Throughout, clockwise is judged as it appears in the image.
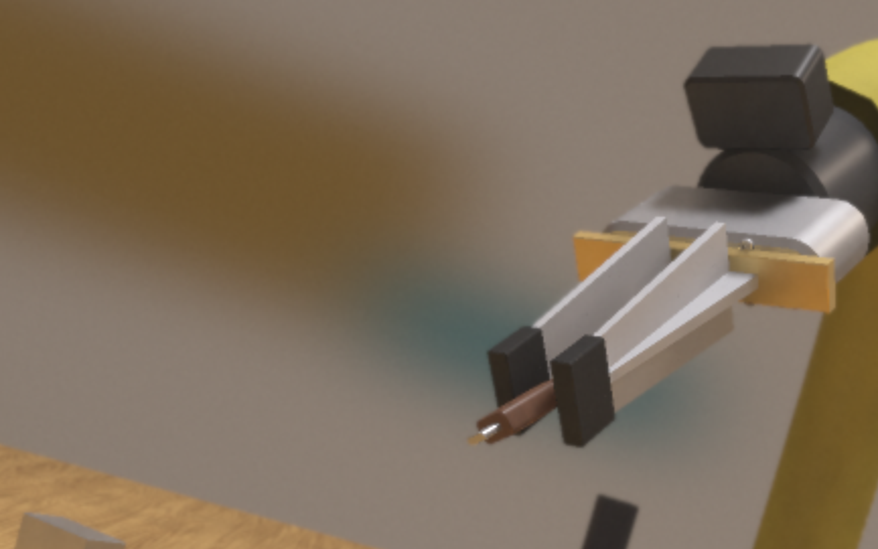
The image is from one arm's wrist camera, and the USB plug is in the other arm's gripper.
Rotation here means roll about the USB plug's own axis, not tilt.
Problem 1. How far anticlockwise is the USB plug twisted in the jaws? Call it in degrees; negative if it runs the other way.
29.4

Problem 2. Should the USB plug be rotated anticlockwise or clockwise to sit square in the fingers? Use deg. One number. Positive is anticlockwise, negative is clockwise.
-29.4
